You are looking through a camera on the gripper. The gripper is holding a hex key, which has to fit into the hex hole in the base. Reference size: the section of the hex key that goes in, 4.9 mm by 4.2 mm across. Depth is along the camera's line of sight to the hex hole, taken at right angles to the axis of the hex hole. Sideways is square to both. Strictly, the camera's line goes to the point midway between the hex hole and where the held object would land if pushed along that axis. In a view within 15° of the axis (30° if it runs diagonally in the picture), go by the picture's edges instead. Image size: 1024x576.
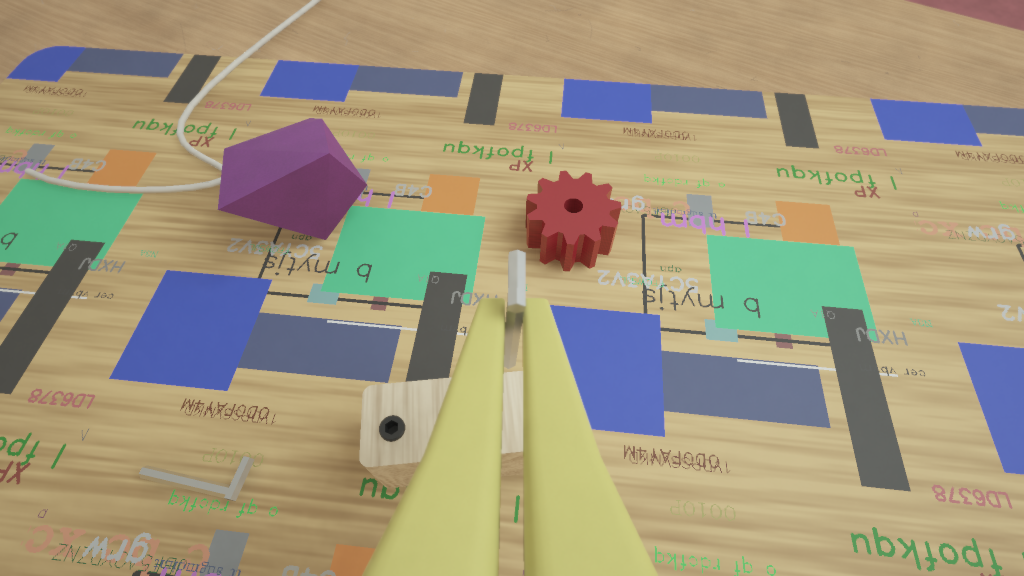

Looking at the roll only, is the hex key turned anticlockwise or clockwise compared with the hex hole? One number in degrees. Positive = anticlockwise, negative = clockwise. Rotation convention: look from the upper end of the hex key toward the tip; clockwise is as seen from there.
-6

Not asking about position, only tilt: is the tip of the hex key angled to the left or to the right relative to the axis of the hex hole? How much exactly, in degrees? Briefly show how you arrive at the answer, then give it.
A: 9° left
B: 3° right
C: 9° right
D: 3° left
Tip at [508, 362]
30 mm back along its center line: [514, 314]
If it were straight, that would be at [507, 314]
The difference has a component of 6.9 px to the right
At about 3.88 px/mm, that's 6.9 / 3.88 = 1.8 mm
Its upper end leans asin(1.8 / 30) = 3° that way, so its tip points to the left
Answer: D
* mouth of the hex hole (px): [391, 427]
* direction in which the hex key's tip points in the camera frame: [-0.06, 0.52, 0.85]

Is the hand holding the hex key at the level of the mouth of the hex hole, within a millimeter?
no
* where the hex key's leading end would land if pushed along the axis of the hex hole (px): [509, 394]
